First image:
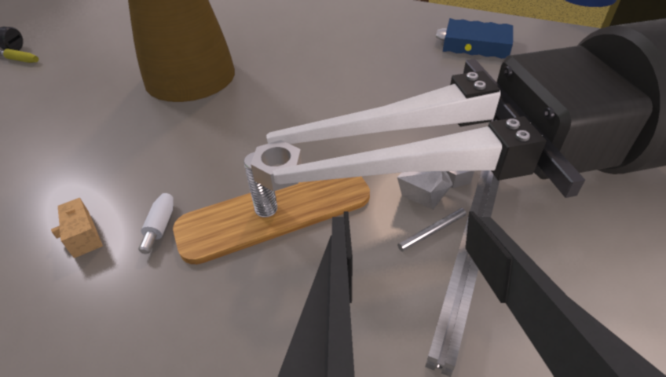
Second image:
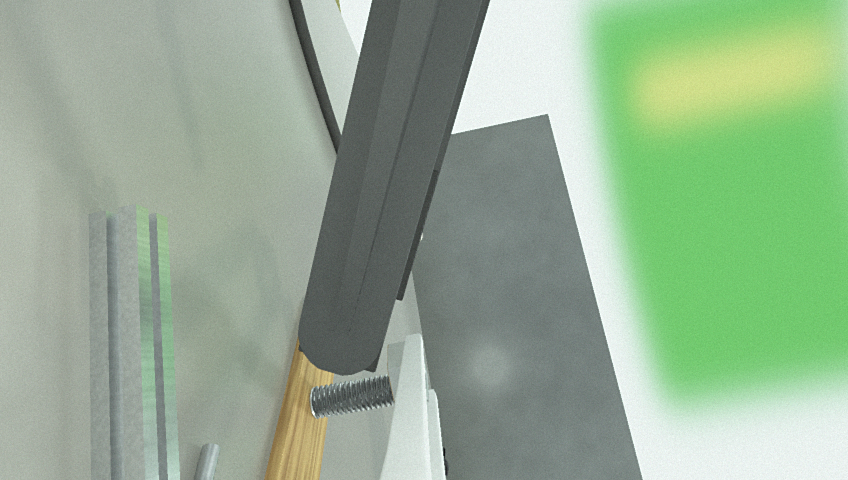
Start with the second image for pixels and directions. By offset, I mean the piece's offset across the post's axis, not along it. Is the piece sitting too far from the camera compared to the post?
No
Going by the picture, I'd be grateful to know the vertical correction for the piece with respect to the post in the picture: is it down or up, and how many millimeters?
Down, 4.6 mm
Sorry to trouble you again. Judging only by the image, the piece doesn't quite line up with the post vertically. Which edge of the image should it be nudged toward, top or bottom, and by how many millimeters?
Bottom, 4.6 mm
